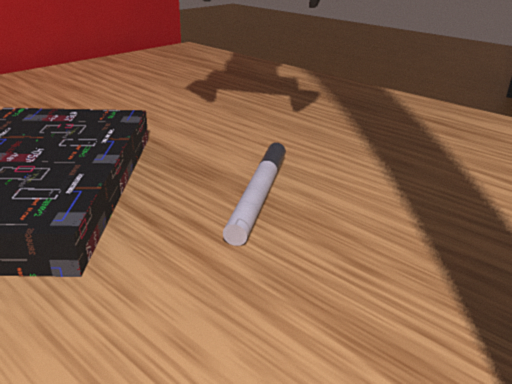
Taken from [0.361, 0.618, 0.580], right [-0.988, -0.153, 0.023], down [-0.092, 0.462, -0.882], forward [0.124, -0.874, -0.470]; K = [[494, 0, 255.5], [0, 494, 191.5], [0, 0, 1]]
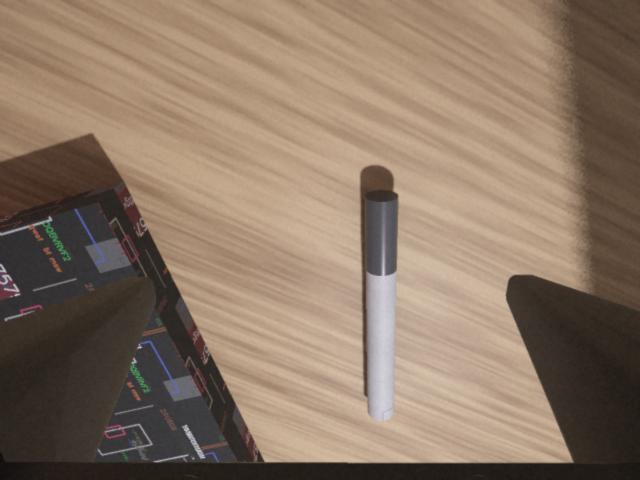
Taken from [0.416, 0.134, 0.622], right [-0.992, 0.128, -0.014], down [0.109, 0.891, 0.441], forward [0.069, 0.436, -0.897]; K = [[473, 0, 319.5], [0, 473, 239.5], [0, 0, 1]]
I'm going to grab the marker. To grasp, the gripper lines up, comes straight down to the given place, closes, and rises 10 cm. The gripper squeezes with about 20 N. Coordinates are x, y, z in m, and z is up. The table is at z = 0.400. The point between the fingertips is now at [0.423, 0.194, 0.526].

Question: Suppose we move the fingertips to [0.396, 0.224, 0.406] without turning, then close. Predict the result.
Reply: It's held firmly, and lifts cleanly.

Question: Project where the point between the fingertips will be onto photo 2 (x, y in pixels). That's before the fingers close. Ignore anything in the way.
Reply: [390, 203]

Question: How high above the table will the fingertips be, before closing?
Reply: 0.006 m
